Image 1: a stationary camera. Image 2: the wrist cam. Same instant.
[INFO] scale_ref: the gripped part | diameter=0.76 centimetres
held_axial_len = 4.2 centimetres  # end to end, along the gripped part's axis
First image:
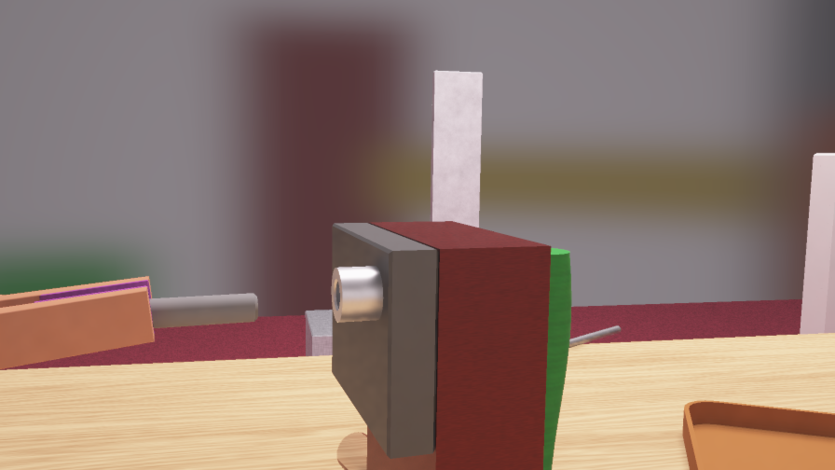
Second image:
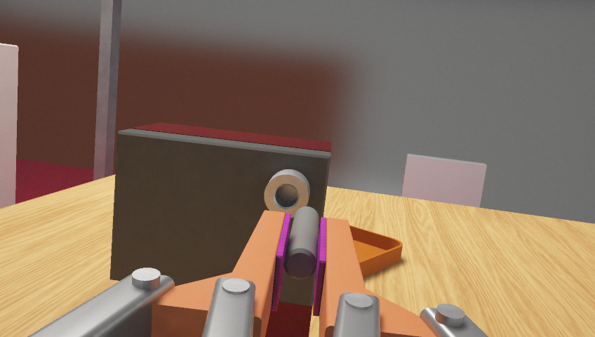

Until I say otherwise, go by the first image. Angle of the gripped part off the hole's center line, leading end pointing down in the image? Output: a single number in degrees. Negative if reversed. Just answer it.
-1

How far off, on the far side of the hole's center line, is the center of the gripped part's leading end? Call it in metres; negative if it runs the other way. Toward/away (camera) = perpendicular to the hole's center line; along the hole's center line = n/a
-0.008

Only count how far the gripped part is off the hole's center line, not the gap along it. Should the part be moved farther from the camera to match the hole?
Yes

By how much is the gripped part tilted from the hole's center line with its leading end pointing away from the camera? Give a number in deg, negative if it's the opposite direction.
1

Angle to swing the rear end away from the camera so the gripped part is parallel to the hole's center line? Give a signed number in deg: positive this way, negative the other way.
1

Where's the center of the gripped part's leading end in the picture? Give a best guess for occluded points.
(256, 307)

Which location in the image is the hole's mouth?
(336, 294)

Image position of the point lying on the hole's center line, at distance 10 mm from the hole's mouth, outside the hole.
(302, 296)

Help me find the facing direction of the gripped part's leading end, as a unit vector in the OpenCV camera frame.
[0.95, -0.03, 0.32]

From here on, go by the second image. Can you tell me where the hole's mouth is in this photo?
(286, 196)

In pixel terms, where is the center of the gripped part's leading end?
(306, 217)

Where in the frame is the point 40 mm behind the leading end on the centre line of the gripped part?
(300, 262)

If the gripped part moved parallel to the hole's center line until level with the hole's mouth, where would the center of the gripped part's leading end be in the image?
(309, 201)

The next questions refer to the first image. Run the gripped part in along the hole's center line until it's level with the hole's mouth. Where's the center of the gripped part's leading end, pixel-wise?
(342, 302)

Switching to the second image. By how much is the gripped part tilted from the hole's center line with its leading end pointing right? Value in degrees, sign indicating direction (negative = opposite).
-1

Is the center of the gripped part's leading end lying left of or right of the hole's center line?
Right

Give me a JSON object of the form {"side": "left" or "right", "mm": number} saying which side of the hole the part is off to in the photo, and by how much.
{"side": "right", "mm": 8}

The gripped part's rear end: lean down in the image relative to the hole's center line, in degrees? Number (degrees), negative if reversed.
1
